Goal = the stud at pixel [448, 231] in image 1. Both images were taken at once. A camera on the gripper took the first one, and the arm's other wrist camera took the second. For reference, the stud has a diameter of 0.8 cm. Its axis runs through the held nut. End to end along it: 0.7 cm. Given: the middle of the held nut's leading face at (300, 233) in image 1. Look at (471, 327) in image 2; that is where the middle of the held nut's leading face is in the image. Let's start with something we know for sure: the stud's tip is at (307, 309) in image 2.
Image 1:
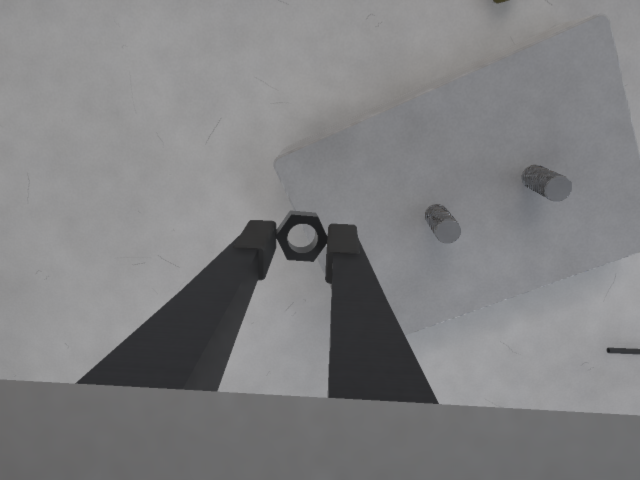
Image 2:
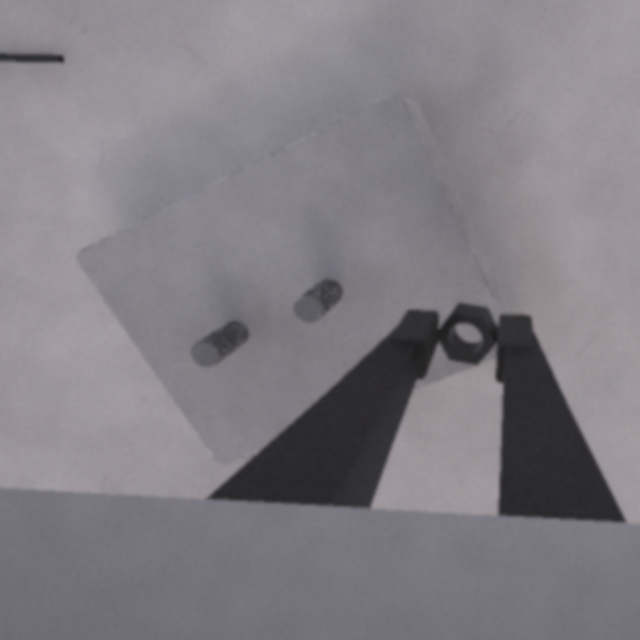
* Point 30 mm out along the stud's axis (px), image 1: (476, 271)
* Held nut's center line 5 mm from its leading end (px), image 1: (302, 237)
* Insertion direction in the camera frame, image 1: [0.04, -0.33, 0.94]
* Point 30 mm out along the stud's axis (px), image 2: (256, 351)
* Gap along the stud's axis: 8.0 mm
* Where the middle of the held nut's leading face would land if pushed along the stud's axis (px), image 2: (473, 317)
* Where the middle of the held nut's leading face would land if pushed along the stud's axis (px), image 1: (302, 224)

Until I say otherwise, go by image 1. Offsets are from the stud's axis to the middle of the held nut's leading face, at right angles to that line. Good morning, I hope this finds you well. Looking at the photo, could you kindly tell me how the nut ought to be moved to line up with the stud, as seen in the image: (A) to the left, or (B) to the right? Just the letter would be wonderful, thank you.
B

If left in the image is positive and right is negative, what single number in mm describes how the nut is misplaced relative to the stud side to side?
+42.1 mm

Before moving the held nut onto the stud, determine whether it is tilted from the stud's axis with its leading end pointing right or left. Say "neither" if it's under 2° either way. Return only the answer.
Left

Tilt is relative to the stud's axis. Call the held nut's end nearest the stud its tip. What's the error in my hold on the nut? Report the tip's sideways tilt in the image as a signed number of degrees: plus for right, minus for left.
-10°

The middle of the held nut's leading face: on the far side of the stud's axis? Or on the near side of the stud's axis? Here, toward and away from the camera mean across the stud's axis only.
Near side

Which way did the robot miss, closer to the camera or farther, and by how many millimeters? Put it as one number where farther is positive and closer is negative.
-13.1 mm

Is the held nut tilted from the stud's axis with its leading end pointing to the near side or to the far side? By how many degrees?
Far side, 4°

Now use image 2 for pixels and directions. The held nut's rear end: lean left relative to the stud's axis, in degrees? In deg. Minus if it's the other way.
+9

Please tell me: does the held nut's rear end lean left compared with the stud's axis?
Yes
